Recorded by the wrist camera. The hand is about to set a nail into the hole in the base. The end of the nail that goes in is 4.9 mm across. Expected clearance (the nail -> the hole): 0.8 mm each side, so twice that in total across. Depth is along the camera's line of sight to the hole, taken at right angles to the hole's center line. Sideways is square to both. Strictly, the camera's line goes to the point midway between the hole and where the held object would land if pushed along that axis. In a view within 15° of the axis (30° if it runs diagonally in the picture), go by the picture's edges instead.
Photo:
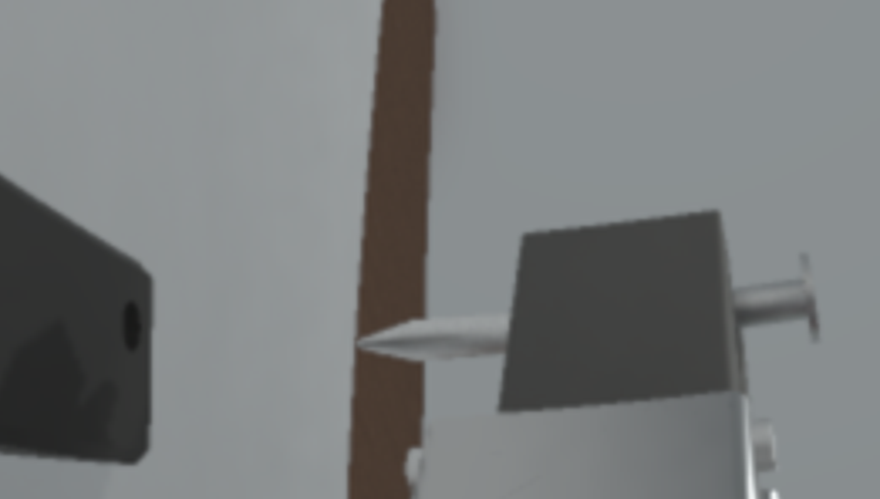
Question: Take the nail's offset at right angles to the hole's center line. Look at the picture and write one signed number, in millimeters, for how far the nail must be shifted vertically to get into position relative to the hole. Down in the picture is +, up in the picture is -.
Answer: -1.8 mm

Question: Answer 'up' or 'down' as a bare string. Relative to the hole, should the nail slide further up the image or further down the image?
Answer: up

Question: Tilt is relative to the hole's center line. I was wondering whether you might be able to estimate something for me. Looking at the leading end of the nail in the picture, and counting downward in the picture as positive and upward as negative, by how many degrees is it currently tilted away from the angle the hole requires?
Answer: +2°

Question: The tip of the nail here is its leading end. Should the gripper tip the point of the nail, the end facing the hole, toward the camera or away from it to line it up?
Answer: Toward the camera

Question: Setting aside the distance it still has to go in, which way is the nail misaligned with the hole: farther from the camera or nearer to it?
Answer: Farther

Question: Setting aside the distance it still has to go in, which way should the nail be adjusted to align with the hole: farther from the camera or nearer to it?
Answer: Nearer
